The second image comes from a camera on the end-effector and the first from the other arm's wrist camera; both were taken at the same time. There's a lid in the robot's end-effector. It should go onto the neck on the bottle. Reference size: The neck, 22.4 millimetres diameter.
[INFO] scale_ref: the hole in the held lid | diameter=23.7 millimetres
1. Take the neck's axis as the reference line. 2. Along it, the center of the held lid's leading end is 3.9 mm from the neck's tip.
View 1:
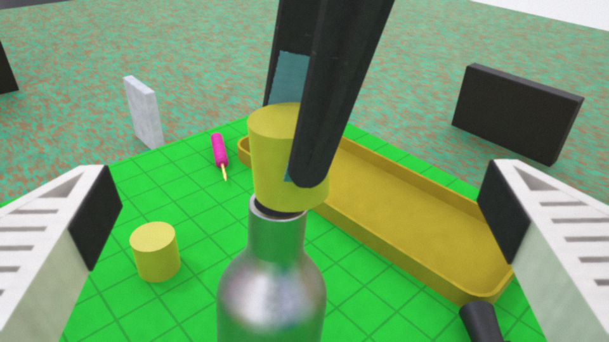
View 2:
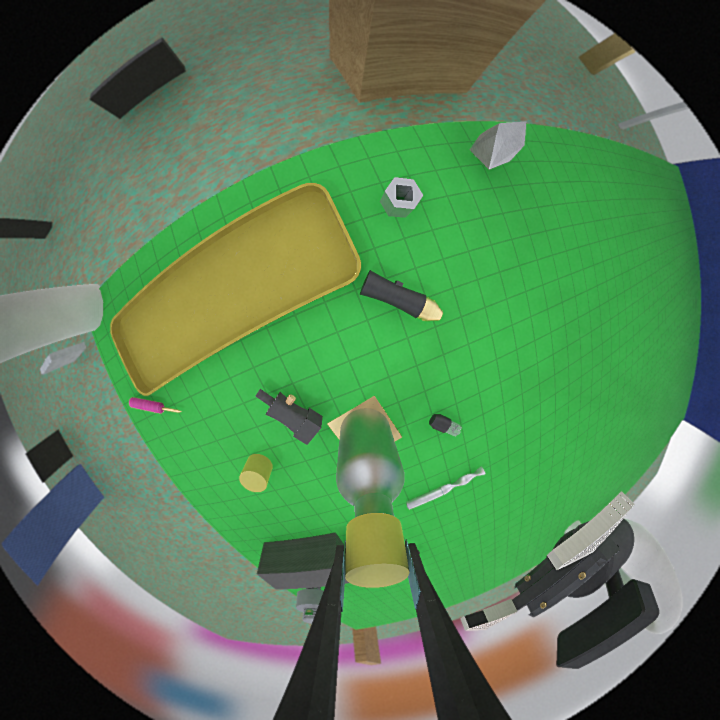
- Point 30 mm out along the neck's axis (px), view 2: (380, 574)
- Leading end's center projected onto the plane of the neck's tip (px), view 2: (373, 523)
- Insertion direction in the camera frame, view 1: [-0.09, 0.86, 0.51]
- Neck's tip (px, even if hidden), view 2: (375, 529)
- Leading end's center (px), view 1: (292, 189)
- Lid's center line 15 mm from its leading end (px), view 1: (290, 155)

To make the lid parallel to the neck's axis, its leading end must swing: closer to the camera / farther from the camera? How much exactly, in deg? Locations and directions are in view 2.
6.6° farther
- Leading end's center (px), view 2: (373, 528)
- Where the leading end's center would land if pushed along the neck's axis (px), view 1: (291, 198)
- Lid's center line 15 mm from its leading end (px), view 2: (375, 552)
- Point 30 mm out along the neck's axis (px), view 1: (283, 129)
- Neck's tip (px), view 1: (278, 202)

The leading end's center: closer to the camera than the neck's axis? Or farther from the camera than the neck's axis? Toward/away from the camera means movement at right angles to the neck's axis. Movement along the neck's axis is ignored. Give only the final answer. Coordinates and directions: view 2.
Closer

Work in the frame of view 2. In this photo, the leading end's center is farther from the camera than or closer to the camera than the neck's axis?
Closer
